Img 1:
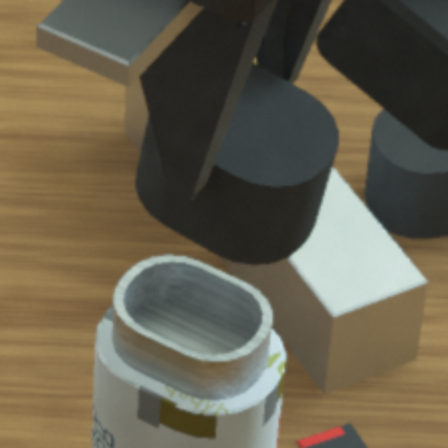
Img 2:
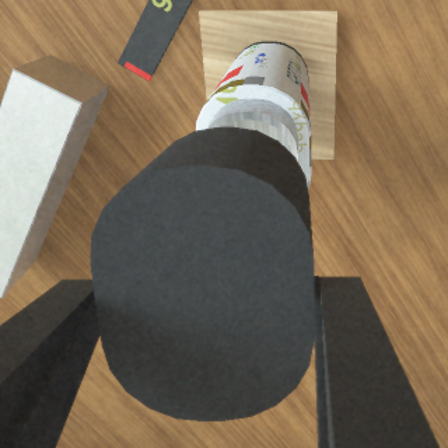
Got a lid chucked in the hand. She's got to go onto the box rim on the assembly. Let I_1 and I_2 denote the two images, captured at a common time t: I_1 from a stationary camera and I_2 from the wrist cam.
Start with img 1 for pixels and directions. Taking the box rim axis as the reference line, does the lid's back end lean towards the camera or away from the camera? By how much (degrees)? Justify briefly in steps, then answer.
Leading end at (225, 199)
20 mm back along its center line: (241, 135)
If it were straight, that would be at (230, 129)
The difference has a component of 4.8 px towards the camera
At about 3.37 px/mm, that's 4.8 / 3.37 = 1.4 mm
Its back end leans asin(1.4 / 20) = 4° that way, so its leading end points away from the camera
=> towards, 4°

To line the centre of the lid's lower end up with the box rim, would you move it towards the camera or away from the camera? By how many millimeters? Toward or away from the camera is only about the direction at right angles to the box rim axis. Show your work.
Img 1: leading end at (225, 199), box rim at (192, 307)
Img 2: leading end at (231, 228), box rim at (249, 175)
Let g be the gap along the axis, d the offset away from img 1's camera, and s the offset to the right in img 1
s ≈ 5.2 mm
In img 1 it looks 23.0 mm out along the axis: 0.69 g + 0.73 d = 23.0
In img 2 it looks -1.0 mm across the axis (right is positive): -0.73 d - 0.68 s = -1.0
Solving: g = 37.0 mm, d = -3.5 mm
=> away, 3.5 mm

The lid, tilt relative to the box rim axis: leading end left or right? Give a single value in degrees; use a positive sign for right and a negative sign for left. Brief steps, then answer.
Leading end at (225, 199)
20 mm back along its center line: (241, 135)
If it were straight, that would be at (230, 129)
The difference has a component of 11.1 px right
At about 4.95 px/mm, that's 11.1 / 4.95 = 2.2 mm
Its back end leans asin(2.2 / 20) = 6° that way, so its leading end points left
=> -6
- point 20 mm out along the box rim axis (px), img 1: (197, 243)
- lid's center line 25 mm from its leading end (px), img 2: (205, 304)
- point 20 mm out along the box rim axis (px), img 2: (240, 212)
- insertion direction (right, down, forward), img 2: [-0.02, -0.39, 0.92]
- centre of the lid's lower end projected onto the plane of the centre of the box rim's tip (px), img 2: (251, 153)
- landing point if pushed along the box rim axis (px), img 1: (216, 321)
